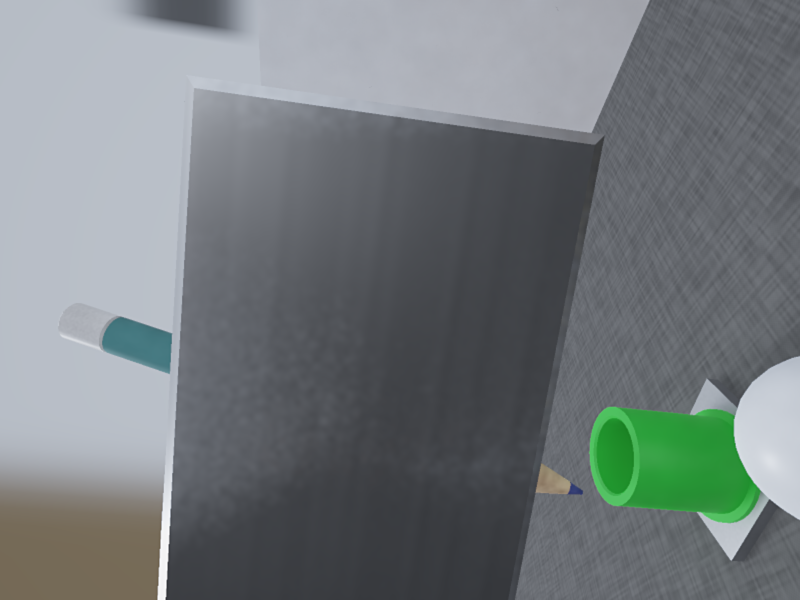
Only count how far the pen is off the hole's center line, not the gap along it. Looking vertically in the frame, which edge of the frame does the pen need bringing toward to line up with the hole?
The top edge

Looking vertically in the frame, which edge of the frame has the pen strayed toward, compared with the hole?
The bottom edge

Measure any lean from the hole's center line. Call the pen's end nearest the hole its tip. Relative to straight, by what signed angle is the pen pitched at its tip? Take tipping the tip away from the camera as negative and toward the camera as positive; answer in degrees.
+8°

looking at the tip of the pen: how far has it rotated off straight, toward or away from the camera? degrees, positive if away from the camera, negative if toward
-8°

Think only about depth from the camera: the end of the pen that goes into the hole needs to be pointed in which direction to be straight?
Away from the camera

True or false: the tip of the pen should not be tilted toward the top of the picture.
False

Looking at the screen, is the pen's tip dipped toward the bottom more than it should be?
Yes
